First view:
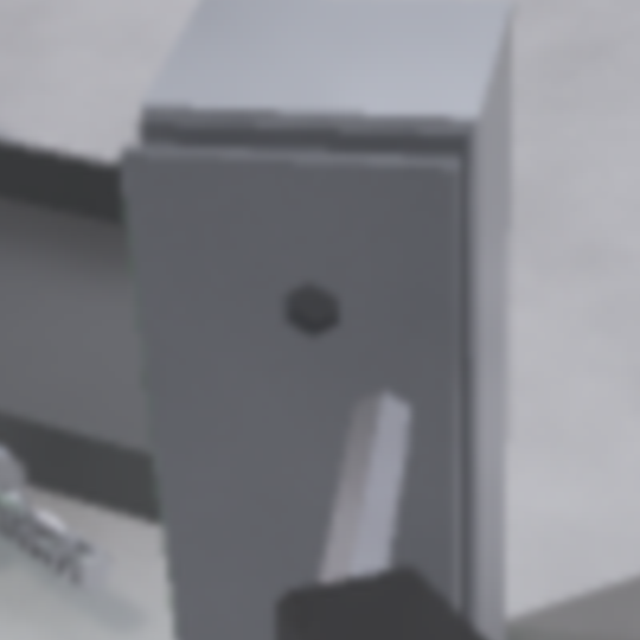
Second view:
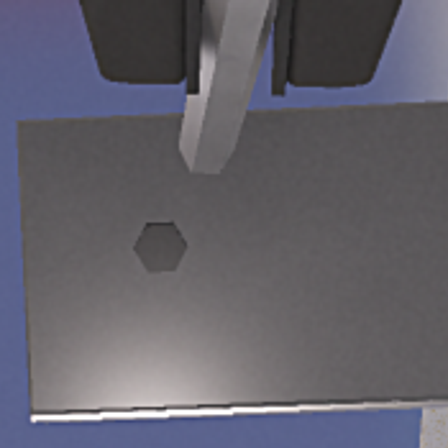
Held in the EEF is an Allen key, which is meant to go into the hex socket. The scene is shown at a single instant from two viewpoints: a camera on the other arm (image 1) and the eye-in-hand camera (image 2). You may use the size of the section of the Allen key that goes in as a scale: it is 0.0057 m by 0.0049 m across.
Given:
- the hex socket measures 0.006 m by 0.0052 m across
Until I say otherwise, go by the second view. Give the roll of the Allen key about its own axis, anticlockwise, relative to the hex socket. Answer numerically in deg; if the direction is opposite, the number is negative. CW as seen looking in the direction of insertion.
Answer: -4.0
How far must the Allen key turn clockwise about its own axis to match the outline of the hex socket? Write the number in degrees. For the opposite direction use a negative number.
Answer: -4.0
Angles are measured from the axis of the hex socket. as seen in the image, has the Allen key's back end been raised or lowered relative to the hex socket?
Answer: it's been raised.
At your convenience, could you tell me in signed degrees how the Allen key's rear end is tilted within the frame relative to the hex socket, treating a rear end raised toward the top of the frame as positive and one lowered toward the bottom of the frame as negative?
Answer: +4.0°
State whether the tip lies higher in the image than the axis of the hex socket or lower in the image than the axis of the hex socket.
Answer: Higher
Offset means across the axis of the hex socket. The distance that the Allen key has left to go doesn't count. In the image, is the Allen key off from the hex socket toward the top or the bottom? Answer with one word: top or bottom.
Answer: top
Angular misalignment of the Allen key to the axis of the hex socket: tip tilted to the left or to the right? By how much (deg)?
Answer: 1.5 degrees left
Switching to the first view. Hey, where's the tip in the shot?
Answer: (382, 415)
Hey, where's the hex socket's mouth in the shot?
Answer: (311, 310)
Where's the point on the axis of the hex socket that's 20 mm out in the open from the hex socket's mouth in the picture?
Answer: (264, 431)
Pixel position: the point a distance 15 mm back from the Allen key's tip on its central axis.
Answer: (364, 518)
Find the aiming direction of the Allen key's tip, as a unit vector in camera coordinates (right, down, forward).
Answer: [0.17, -0.65, 0.74]
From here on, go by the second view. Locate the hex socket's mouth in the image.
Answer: (160, 247)
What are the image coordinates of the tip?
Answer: (206, 149)
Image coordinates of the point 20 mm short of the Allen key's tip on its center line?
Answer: (219, 92)
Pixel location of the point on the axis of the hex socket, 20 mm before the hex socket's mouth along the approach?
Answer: (162, 222)
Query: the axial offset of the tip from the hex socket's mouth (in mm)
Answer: 9.4
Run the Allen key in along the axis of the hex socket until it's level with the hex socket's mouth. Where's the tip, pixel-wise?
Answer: (203, 164)
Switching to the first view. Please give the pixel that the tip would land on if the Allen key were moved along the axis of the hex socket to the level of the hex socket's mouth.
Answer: (400, 359)
